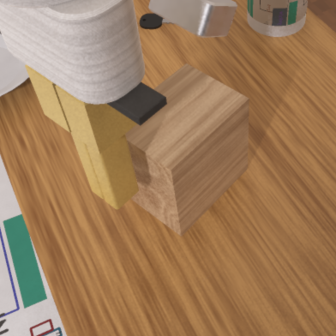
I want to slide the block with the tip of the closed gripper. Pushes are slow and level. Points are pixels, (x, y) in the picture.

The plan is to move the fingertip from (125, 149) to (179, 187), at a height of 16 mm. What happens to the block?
It slides, and turns counterclockwise by about 20° (seen from above).
